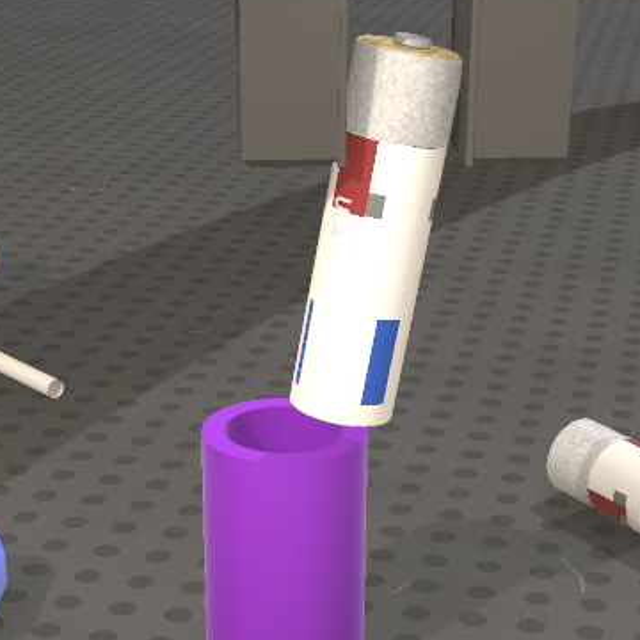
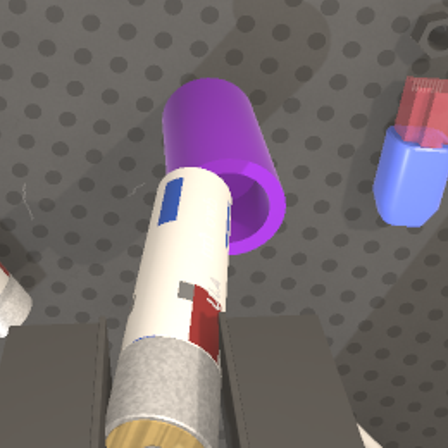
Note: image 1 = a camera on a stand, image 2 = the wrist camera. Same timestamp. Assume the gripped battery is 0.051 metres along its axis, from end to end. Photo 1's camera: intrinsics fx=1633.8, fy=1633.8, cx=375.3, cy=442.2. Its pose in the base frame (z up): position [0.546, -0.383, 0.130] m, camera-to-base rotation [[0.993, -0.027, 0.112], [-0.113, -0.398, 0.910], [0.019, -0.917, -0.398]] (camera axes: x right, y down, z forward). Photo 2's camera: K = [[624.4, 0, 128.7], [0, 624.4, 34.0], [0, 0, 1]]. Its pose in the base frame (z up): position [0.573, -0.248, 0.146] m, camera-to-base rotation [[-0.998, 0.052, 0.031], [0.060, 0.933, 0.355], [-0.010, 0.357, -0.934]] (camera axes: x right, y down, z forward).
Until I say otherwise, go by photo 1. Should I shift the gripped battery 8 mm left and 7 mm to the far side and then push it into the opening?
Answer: No. Swing the gripped battery's tail end 10° left and 3° to the near side, pivoting on its tip. Then make that move, and push it straight in.

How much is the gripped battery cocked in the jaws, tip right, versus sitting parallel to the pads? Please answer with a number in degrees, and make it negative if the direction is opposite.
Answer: -10
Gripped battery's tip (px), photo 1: (340, 409)
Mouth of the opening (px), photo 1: (284, 428)
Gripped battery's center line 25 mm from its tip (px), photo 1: (374, 234)
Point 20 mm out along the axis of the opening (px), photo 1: (284, 295)
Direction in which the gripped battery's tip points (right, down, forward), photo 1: [-0.19, 0.92, 0.34]
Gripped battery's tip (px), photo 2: (194, 196)
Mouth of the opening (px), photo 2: (227, 208)
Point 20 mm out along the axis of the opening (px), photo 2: (243, 279)
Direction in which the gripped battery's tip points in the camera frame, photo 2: [0.18, -0.40, 0.90]
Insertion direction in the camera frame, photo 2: [0.01, -0.36, 0.93]
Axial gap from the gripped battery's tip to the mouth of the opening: 6 mm
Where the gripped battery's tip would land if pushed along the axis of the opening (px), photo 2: (191, 179)
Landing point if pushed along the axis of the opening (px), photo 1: (339, 448)

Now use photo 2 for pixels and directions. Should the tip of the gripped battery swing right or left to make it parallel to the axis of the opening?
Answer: Left

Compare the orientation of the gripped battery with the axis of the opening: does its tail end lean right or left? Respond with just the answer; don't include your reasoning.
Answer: Left
